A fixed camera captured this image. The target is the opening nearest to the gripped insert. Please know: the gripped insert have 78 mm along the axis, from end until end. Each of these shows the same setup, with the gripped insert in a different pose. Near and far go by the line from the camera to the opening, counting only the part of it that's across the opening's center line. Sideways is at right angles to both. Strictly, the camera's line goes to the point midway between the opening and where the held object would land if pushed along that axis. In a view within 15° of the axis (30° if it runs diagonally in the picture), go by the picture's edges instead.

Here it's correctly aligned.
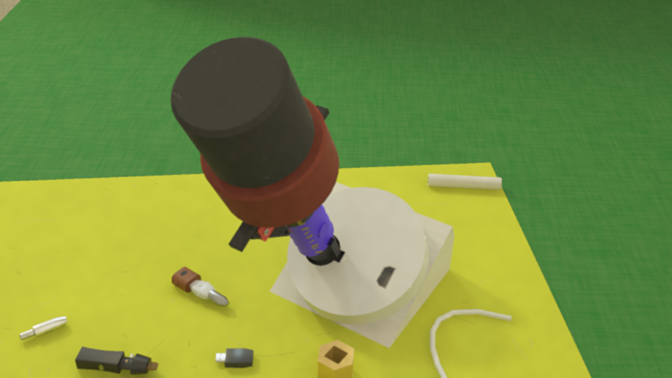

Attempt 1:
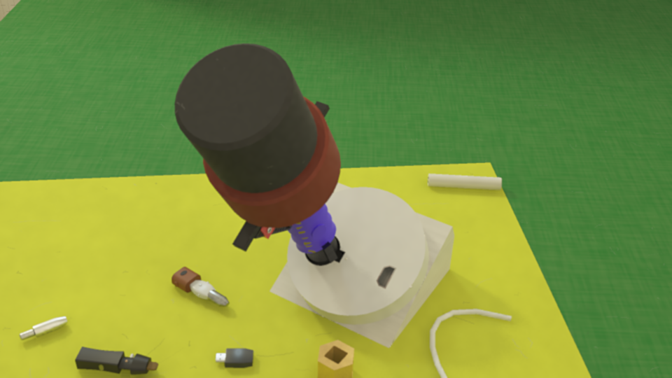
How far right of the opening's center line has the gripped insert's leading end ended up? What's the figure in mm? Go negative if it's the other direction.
0.0

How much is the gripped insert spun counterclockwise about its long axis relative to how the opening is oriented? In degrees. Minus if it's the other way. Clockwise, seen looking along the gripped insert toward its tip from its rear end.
-22

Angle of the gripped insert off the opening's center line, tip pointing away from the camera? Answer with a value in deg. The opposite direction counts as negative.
-6

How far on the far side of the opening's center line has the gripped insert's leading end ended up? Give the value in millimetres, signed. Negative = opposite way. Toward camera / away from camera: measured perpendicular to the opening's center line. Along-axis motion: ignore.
-0.5

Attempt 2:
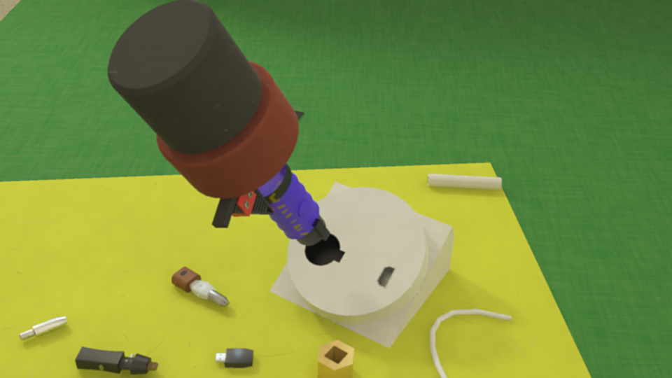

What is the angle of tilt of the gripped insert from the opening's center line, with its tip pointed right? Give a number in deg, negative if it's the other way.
6

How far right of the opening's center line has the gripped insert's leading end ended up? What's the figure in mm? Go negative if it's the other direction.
-0.8

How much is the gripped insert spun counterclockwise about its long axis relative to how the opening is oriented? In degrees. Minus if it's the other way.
1

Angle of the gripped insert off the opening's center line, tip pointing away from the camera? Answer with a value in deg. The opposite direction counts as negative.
-8

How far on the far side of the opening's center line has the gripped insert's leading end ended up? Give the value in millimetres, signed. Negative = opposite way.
2.5

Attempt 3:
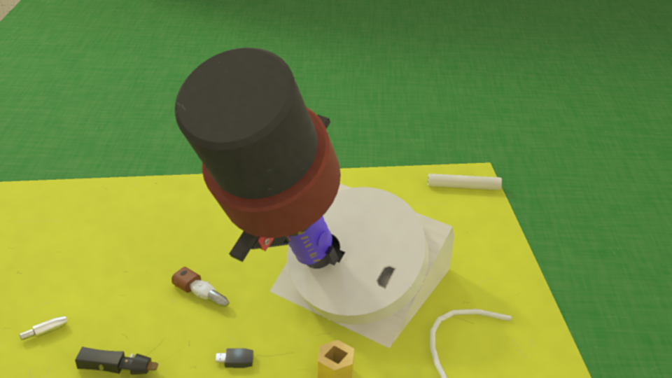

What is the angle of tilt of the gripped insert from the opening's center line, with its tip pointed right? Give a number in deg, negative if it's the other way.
-1

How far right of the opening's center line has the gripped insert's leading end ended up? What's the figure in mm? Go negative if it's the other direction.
-5.0

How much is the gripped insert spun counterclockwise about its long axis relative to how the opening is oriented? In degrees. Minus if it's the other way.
0

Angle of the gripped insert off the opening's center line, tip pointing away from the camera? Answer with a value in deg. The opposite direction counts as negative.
1

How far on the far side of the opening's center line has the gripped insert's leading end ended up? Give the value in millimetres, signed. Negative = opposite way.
-3.7

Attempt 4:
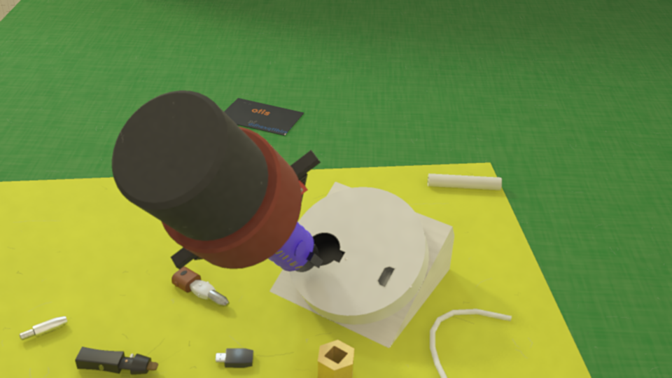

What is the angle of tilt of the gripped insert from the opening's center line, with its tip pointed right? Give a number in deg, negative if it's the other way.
8

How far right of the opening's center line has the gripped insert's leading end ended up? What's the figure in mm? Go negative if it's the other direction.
-16.3

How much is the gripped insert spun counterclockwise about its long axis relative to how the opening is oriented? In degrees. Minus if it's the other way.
-1

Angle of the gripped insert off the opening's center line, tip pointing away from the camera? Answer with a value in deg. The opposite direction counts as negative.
5

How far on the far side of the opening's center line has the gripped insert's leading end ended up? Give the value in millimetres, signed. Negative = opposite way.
-2.7

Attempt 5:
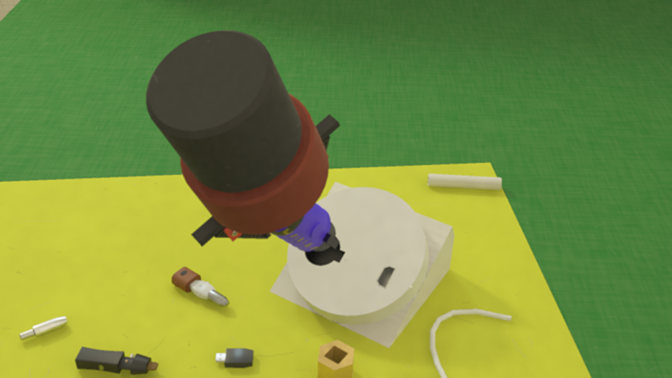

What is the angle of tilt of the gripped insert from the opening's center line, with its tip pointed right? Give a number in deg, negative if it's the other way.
11

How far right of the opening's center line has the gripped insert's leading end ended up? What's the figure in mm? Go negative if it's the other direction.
4.0

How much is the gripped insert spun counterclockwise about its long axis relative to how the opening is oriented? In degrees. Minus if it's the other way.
-7

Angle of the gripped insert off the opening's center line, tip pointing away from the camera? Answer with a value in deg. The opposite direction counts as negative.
8

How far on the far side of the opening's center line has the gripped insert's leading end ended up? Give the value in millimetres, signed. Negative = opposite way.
-6.2

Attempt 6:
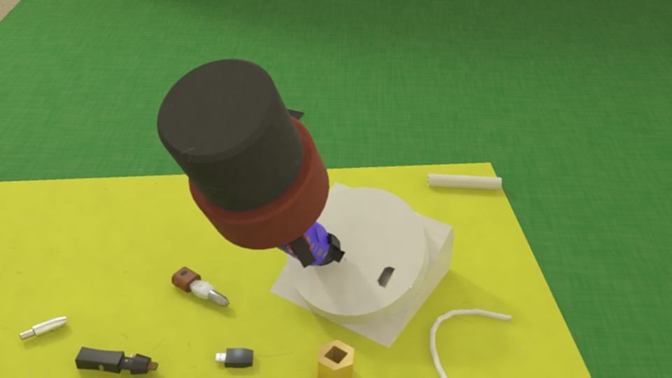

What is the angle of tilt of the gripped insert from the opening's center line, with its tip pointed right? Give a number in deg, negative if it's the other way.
11

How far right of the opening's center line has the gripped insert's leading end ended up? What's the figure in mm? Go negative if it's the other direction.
-1.3

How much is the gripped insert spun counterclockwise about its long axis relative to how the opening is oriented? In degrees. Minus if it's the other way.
31

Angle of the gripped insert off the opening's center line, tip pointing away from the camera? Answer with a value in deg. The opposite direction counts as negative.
7

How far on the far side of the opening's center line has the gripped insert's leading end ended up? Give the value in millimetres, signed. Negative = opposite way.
-2.4

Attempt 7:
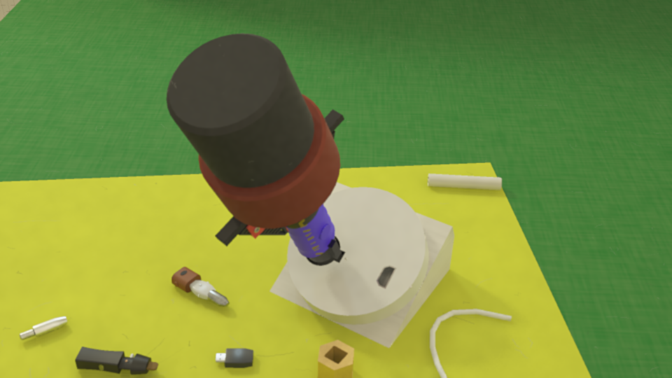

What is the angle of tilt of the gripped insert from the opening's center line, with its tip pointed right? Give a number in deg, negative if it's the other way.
-1

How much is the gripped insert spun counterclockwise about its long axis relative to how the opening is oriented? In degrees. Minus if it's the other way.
-1

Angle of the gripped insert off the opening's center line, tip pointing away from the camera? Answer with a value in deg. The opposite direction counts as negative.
1

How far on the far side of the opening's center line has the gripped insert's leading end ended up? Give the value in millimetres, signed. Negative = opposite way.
-5.0
